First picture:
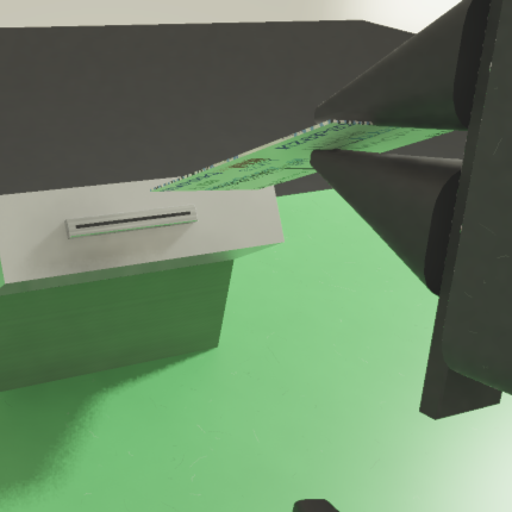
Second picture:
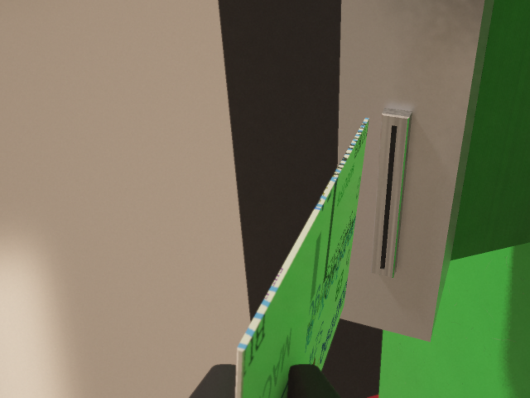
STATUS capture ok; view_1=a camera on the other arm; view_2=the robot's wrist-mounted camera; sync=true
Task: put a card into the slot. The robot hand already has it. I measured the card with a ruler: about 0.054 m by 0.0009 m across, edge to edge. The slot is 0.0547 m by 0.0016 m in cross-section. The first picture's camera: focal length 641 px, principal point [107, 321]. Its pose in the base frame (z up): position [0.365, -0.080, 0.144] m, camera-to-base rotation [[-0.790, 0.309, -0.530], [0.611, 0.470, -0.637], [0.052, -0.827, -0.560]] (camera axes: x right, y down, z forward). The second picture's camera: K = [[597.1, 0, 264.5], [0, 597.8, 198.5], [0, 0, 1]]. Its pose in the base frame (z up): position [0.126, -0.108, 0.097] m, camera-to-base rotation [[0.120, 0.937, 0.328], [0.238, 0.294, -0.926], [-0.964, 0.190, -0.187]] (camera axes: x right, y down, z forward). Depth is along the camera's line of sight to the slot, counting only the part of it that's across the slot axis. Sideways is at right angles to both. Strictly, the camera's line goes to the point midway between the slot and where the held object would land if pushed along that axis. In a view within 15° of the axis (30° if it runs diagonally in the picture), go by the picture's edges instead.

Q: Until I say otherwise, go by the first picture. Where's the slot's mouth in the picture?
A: [135, 219]
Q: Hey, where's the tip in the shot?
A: [206, 189]
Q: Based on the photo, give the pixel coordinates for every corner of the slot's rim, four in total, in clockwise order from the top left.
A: [77, 225], [188, 211], [189, 214], [77, 228]
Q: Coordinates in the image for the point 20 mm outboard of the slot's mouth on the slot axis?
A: [152, 208]
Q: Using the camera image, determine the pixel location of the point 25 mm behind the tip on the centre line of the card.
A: [249, 175]
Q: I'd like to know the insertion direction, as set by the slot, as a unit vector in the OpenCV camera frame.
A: [-0.32, 0.08, 0.94]
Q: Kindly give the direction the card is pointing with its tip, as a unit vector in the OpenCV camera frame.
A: [-0.48, 0.03, 0.87]
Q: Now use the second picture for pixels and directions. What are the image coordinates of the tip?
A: [354, 218]
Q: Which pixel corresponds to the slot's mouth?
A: [387, 203]
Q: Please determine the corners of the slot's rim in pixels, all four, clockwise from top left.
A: [391, 127], [396, 128], [384, 267], [380, 266]
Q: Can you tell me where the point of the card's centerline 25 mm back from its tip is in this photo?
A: [333, 269]
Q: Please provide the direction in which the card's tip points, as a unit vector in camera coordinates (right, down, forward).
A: [0.31, -0.42, 0.85]
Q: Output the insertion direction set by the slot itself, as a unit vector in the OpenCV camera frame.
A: [0.39, -0.54, 0.75]
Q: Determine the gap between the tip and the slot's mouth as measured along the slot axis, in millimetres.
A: 34.1
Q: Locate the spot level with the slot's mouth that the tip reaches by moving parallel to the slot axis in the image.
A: [385, 153]
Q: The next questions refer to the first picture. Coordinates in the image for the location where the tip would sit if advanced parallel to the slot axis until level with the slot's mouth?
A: [170, 210]
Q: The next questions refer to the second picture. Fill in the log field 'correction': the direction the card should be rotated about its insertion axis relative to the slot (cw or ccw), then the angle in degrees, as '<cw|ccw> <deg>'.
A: ccw 3
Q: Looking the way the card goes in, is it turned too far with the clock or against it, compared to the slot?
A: With it
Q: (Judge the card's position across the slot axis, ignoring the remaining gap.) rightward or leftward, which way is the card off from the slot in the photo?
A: leftward
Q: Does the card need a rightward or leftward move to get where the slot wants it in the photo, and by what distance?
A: Rightward, 6.8 mm
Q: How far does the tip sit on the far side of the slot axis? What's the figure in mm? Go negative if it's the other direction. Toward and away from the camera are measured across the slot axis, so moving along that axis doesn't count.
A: -16.5
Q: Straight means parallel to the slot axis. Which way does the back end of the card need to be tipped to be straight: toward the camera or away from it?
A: The back end needs to be tipped away from the camera.
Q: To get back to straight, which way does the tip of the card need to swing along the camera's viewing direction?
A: Toward the camera
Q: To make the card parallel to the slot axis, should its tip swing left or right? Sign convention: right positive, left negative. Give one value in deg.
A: 2
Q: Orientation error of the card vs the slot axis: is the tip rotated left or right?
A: left
